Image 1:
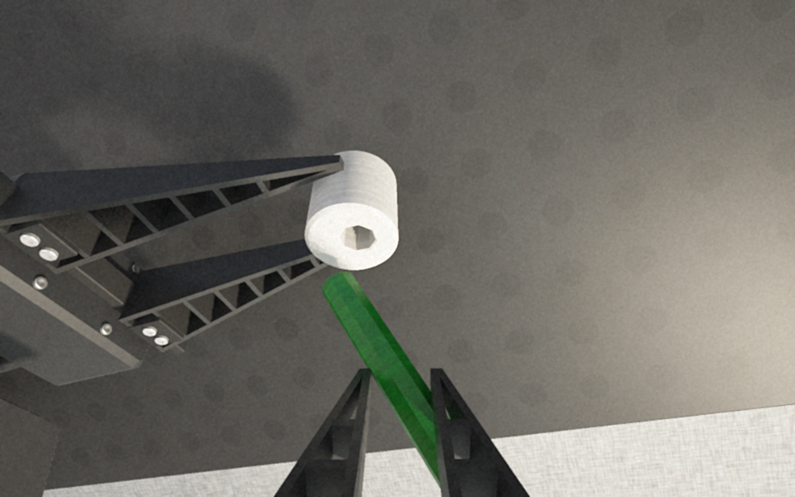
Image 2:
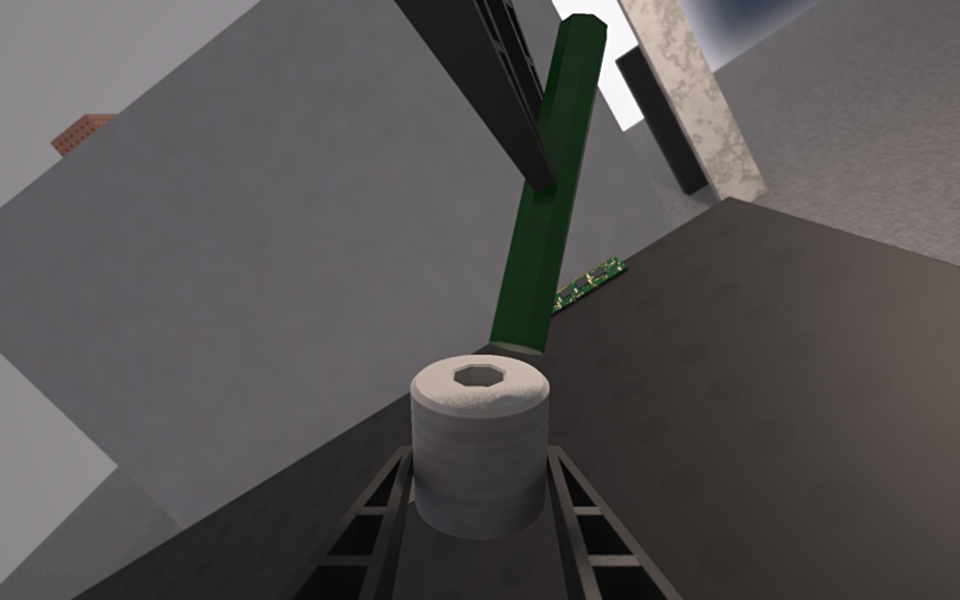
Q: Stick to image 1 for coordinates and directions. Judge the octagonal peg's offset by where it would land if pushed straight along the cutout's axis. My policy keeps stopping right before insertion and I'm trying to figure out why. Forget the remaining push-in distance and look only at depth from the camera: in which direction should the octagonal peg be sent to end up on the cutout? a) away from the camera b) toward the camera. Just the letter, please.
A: b
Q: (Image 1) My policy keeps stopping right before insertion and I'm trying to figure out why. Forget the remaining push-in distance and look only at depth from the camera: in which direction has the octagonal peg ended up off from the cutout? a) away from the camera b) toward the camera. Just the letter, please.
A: a
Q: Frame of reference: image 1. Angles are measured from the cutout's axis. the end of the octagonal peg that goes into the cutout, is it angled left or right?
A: left
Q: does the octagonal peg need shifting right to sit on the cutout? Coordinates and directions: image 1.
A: yes
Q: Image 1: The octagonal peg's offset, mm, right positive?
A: -6.0 mm
